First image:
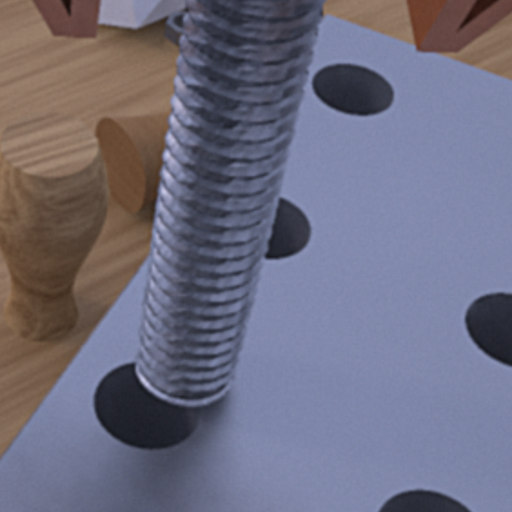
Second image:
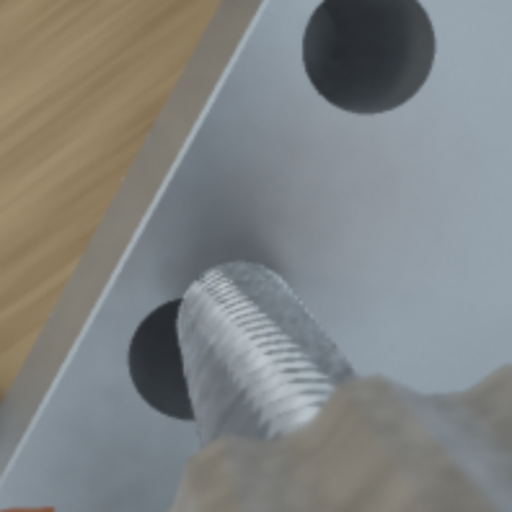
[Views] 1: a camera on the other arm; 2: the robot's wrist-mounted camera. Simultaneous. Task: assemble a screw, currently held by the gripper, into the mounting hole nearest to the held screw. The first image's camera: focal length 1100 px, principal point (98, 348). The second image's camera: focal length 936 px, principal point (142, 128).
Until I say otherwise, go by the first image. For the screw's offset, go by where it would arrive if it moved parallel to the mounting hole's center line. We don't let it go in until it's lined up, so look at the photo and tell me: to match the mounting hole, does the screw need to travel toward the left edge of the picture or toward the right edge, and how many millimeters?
Toward the left edge, 4.5 mm

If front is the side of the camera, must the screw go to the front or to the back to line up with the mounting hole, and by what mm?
To the front, 6.6 mm.

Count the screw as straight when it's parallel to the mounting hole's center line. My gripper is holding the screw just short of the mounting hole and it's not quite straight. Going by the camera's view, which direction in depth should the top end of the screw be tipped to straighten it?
Toward the camera

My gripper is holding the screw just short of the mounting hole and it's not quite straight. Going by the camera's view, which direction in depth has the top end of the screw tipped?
Away from the camera

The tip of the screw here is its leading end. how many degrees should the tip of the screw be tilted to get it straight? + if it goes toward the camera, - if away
-4°
